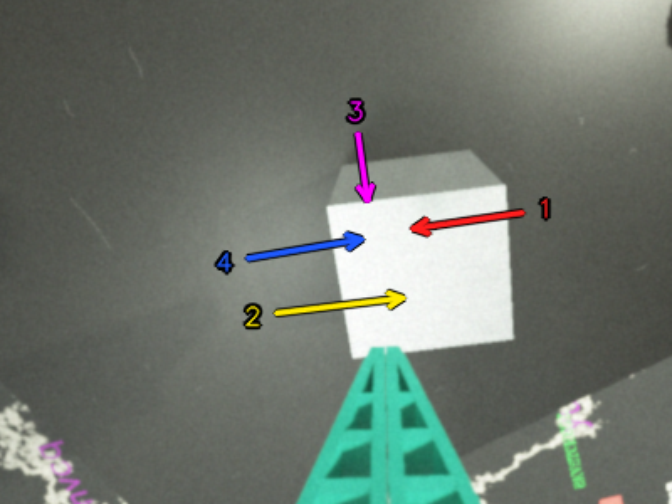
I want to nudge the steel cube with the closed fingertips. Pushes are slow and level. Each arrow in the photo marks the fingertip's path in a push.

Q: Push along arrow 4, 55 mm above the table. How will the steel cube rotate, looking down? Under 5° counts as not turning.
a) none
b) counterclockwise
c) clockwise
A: c
